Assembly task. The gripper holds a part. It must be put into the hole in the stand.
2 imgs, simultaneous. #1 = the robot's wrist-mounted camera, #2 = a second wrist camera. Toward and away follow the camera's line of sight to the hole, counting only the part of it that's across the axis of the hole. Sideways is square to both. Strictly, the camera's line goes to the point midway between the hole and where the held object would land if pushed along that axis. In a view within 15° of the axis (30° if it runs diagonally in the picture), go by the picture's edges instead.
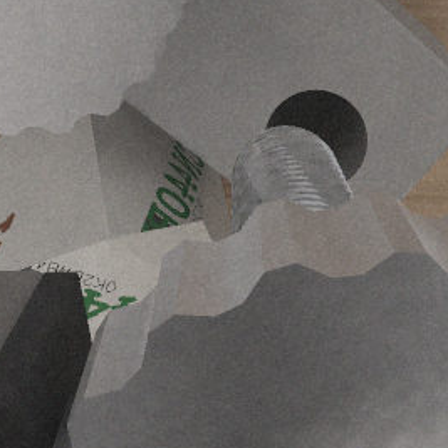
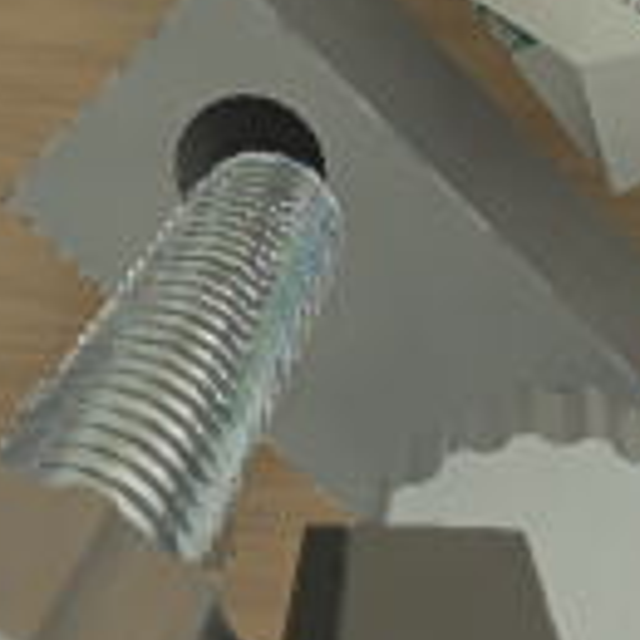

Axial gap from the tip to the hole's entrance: 19.5 mm
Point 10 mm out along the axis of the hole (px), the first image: x=318, y=159
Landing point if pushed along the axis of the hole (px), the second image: x=294, y=175
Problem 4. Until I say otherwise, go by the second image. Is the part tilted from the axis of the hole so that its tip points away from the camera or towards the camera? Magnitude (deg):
Towards, 5°
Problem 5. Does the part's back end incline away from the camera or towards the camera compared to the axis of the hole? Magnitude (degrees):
Away, 5°
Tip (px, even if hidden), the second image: x=267, y=226
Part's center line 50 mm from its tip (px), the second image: x=125, y=468
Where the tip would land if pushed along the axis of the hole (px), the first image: x=285, y=142
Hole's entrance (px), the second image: x=250, y=171
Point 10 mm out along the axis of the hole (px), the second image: x=234, y=196
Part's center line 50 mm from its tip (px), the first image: x=313, y=298
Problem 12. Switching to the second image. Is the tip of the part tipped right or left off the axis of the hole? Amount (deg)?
Right, 1°
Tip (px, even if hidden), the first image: x=286, y=178
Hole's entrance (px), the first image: x=316, y=141
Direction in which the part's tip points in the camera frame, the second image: [0.13, -0.48, 0.87]
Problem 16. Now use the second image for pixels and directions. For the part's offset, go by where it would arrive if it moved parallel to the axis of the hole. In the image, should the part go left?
Yes
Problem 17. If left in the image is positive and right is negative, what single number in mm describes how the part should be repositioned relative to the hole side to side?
+4.4 mm
